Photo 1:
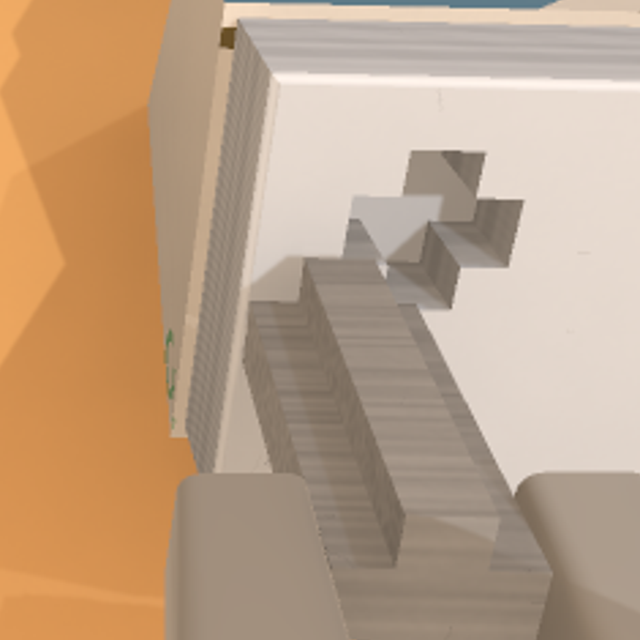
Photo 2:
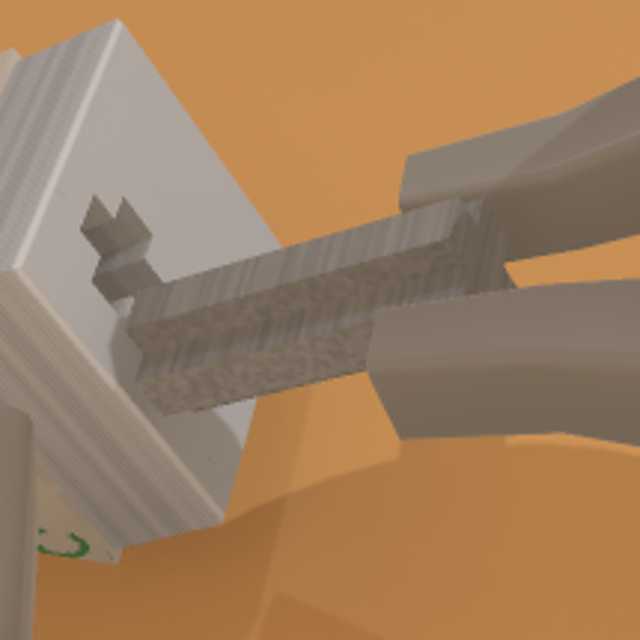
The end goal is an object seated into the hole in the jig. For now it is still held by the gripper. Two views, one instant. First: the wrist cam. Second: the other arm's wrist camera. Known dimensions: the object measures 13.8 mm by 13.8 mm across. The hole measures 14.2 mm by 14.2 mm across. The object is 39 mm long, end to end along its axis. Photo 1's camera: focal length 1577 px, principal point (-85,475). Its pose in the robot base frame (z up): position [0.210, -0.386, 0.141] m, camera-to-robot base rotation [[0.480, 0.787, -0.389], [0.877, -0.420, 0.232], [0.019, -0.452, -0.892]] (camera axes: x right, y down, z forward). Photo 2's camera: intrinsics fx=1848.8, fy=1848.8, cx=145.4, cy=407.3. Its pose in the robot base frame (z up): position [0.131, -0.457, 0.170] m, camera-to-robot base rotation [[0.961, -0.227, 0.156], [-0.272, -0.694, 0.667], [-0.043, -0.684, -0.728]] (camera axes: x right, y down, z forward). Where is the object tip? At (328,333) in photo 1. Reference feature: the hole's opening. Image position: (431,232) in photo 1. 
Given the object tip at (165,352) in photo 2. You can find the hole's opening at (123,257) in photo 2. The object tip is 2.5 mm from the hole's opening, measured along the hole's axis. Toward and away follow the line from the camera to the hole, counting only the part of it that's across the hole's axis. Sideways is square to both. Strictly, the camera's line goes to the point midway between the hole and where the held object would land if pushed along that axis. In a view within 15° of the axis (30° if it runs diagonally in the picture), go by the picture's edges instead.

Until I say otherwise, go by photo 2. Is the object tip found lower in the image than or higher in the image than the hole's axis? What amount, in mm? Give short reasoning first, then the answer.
Tip at (165,352), hole at (123,257)
Gap along the axis ≈ 2.5 mm
Pushed straight in, it lands at (146,358)
Its miss has a component of 103.0 px down in the image
Scale that way ≈ 9.14 px/mm
Offset = 103.0 / 9.14 = 11.3 mm
So: lower, 11.3 mm
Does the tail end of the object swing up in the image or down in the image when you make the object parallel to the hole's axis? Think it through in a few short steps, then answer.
Tip at (165,352)
30 mm back along its center line: (407,287)
If it were straight, that would be at (410,277)
The difference has a component of 8.3 px down in the image
At about 10.03 px/mm, that's 8.3 / 10.03 = 0.8 mm
Its tail end leans asin(0.8 / 30) = 2° that way, so its tip points up in the image
So: up
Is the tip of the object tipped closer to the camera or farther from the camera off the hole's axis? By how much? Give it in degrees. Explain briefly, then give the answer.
If it were straight, the object would be seen about 58° from end-on
It's seen about 56° from end-on
Its tail end leans 58 - 56 = 2° closer to the camera, so its tip points farther from the camera
So: farther, 2°
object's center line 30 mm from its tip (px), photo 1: (404,531)
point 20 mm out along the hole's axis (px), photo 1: (507,342)
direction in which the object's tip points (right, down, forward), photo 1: [0.05, -0.53, 0.85]
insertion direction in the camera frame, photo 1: [0.00, -0.53, 0.85]
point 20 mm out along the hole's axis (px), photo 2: (277,204)
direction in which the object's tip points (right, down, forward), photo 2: [-0.80, 0.20, 0.57]
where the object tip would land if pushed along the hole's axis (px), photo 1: (321,320)
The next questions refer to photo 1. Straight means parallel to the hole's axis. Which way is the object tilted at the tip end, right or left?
Right
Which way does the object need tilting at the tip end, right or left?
Left
